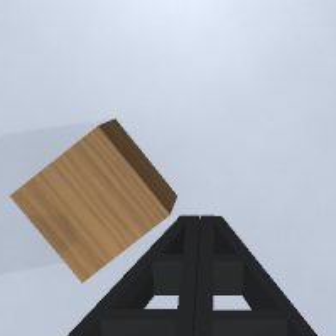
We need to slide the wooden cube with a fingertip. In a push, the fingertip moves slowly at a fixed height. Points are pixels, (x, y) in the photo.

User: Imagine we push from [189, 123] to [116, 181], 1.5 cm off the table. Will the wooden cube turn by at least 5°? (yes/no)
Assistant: no
